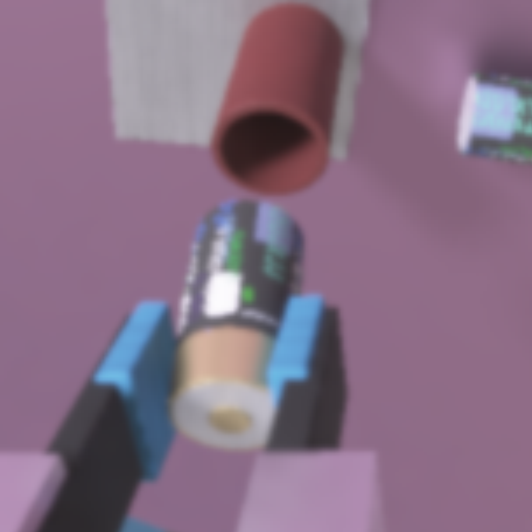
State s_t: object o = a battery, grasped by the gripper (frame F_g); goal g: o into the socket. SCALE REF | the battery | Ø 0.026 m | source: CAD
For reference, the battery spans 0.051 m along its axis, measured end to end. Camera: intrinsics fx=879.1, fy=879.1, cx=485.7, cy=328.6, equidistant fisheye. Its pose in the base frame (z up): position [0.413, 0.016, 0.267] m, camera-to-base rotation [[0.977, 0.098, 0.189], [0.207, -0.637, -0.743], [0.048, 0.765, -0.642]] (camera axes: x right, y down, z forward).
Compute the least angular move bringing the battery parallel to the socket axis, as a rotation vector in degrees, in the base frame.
[-1, -2, 0]
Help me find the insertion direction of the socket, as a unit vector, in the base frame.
[0.00, 0.00, -1.00]
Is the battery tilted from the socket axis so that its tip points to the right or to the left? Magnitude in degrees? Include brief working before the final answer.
Tip at (250, 239)
50 mm back along its center line: (230, 417)
If it were straight, that would be at (219, 415)
The difference has a component of 10.9 px to the right
At about 4.94 px/mm, that's 10.9 / 4.94 = 2.2 mm
Its tail end leans asin(2.2 / 50) = 3° that way, so its tip points to the left
Final answer: 3 degrees left
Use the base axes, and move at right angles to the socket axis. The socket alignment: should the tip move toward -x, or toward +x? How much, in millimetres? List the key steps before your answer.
Move to the right ≈ 0.3 mm, along [0.99, -0.12, 0.00]
Move away from the viewer ≈ 0.0 mm, along [-0.12, -0.99, 0.00]
x: 0.3 × 0.99 + 0.0 × -0.12 = 0.3 mm
Final answer: 0.3 mm +x
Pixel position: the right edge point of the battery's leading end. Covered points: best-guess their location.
(303, 248)
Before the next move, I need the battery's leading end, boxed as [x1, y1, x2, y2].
[196, 199, 304, 276]
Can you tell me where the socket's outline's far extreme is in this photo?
(261, 189)
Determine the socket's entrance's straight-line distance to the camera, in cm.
23.5 cm
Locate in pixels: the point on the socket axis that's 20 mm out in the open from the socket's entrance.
(259, 202)
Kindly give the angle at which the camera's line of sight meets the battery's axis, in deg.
45
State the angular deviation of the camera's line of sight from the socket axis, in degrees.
39
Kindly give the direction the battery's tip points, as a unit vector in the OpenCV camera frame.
[-0.09, -0.77, 0.63]
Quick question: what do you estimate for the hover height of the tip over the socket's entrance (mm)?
33.4
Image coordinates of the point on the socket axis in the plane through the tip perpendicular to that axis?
(251, 239)
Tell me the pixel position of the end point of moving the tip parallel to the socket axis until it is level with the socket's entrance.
(268, 151)
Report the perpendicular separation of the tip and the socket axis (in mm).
0.3
